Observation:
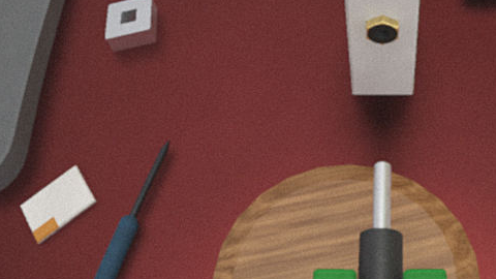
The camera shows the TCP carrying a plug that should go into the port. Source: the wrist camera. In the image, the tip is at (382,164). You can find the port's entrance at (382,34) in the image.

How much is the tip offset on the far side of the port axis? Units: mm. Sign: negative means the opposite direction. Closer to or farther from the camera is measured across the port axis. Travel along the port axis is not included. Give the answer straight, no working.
-2.9
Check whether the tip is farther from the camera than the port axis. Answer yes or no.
no
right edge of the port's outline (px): (390,34)
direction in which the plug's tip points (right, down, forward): [0.02, -0.82, 0.57]
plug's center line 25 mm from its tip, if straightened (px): (382,266)
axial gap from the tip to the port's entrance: 42.1 mm
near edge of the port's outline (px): (382,29)
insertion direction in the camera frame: [0.01, -0.83, 0.55]
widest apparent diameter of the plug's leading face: 12 px
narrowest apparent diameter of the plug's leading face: 6 px
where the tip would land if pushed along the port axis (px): (382,27)
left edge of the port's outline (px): (374,34)
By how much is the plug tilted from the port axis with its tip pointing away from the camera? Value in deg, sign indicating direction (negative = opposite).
1
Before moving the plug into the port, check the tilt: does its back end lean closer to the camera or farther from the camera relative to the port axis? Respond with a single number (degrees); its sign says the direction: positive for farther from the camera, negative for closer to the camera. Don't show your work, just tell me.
-1
